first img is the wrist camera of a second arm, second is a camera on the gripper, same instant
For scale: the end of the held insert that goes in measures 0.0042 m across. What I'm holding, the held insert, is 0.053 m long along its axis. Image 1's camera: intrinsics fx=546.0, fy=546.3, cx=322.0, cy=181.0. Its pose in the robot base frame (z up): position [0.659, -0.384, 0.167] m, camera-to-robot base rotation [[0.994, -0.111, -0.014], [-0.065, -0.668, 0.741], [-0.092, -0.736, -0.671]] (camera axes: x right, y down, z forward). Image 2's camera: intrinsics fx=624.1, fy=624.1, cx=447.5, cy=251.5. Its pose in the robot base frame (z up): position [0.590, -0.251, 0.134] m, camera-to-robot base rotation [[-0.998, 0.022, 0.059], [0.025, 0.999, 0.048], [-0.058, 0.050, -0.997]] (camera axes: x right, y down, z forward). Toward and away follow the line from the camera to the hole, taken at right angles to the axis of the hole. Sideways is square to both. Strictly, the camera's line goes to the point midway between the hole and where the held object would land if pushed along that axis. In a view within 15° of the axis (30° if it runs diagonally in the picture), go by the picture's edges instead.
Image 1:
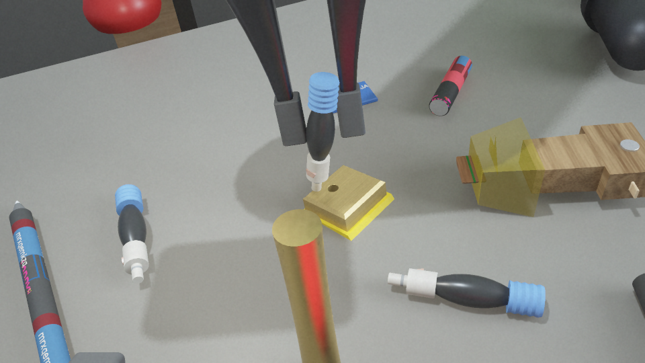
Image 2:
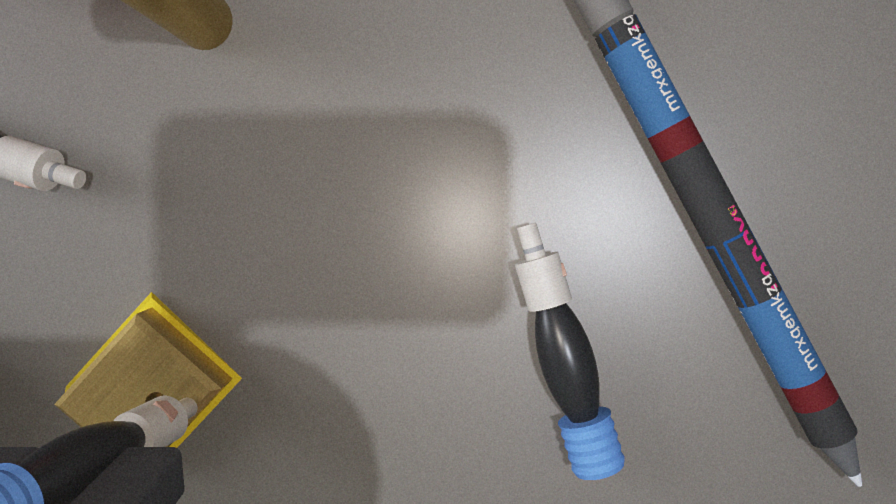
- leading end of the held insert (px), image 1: [316, 188]
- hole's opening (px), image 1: [332, 188]
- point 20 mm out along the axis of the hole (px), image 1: [325, 150]
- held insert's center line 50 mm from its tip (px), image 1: [323, 85]
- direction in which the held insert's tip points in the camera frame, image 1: [-0.06, 0.76, 0.64]
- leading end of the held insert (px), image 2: [188, 407]
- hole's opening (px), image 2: [156, 403]
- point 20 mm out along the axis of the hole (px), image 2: [104, 442]
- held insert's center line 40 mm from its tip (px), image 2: [20, 496]
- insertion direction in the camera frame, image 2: [0.00, -0.11, 0.99]
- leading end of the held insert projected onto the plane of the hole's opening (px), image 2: [190, 406]
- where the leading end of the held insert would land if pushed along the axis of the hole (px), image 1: [316, 189]
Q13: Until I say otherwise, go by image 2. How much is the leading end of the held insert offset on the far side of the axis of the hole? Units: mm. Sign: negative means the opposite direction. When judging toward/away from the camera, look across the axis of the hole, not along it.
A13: -5.1
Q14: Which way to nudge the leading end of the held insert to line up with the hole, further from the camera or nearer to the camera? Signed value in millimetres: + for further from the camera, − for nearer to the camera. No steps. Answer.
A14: 5.1
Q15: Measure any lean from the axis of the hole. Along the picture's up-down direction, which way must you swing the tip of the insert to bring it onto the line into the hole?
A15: Upward
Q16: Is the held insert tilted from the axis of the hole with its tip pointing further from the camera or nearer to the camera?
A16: nearer
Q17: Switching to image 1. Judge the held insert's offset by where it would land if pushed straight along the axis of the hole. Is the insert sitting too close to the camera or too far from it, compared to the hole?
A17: Too far
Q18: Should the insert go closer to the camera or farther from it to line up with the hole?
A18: Closer
